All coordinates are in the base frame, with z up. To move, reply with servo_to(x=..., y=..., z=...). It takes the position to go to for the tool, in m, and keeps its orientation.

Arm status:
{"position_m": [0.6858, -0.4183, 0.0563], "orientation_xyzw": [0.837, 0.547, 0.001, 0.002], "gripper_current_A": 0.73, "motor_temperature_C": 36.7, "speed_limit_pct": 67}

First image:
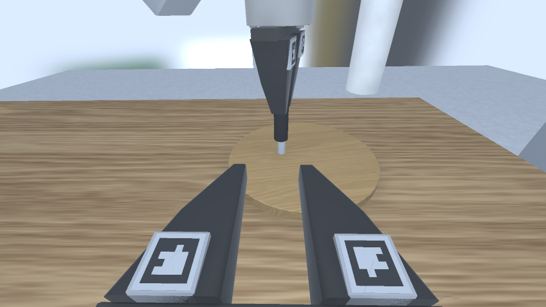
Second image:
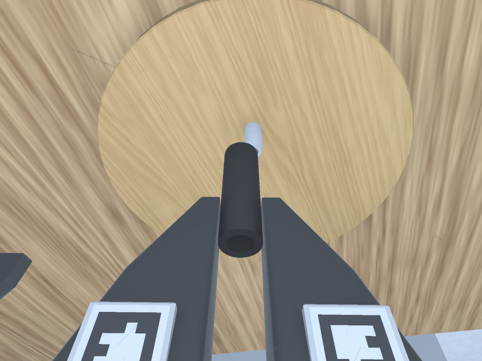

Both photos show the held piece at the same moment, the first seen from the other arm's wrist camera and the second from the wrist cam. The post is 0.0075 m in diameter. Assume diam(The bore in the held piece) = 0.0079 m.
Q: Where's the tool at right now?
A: [0.6858, -0.4183, 0.0563]
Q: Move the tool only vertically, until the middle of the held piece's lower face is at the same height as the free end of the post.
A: servo_to(x=0.6858, y=-0.4183, z=0.0543)
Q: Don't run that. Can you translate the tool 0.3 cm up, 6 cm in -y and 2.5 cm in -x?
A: servo_to(x=0.6608, y=-0.4783, z=0.0593)
